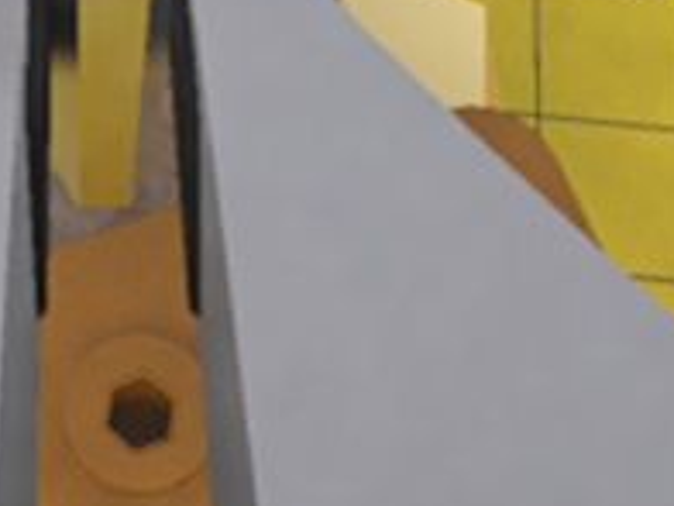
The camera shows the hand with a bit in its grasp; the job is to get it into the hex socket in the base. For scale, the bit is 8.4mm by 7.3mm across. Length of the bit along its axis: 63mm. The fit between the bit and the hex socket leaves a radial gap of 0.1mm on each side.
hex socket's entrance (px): (140, 411)
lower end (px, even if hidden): (102, 164)
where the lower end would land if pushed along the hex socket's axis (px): (112, 381)
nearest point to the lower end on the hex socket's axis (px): (143, 206)
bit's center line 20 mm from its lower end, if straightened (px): (98, 77)

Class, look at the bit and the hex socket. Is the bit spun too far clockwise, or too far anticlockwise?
clockwise

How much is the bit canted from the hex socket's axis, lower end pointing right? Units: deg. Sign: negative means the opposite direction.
-2

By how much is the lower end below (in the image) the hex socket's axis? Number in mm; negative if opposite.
-4

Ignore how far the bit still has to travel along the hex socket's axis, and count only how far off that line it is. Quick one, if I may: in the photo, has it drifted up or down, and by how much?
Up, 4 mm

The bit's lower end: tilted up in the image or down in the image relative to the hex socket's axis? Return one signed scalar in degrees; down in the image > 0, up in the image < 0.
-1
